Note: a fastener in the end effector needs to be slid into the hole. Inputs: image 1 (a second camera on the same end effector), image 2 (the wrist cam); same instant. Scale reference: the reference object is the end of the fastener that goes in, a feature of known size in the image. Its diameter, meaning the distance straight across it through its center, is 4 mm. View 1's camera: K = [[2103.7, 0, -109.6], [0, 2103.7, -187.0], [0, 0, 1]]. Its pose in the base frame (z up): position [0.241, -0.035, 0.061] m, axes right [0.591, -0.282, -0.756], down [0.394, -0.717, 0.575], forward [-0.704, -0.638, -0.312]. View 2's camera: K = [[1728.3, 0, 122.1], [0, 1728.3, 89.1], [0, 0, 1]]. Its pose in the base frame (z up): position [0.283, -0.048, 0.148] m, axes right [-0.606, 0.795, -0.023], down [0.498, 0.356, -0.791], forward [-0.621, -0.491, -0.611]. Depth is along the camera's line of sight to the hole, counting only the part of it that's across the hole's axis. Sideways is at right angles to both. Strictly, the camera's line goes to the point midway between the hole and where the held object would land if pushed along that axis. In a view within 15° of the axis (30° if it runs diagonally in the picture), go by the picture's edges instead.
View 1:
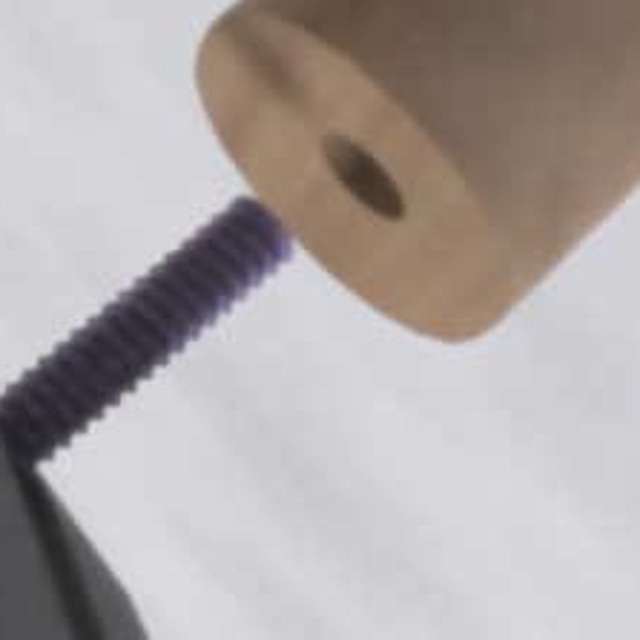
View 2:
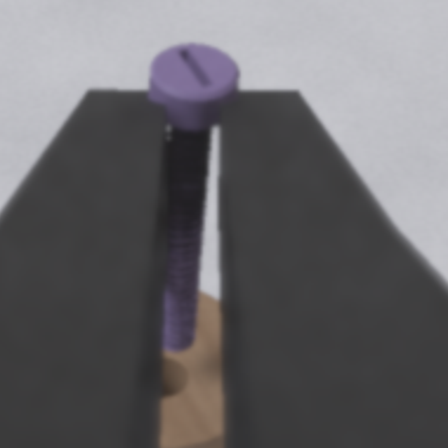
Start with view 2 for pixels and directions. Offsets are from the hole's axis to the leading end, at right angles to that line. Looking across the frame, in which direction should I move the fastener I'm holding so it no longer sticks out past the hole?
To the left.
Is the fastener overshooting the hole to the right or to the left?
right
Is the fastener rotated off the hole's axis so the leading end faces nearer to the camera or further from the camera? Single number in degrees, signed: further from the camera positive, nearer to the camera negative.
+1
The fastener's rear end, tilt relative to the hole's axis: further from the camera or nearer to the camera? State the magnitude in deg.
Nearer, 1 deg
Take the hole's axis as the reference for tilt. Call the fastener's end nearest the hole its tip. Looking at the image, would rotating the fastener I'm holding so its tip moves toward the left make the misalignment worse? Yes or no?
Yes
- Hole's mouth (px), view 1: (362, 176)
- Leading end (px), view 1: (266, 226)
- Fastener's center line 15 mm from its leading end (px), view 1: (24, 426)
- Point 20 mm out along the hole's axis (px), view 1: (55, 457)
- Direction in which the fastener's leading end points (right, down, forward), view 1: [0.78, -0.53, 0.34]
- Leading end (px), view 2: (175, 338)
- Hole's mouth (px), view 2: (161, 377)
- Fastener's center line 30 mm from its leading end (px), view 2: (192, 96)
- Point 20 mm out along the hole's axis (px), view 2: (159, 225)
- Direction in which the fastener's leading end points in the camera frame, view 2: [-0.03, 0.77, 0.63]
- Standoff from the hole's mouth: 5.4 mm
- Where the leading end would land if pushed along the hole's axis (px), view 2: (175, 377)
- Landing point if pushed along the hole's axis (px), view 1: (346, 153)
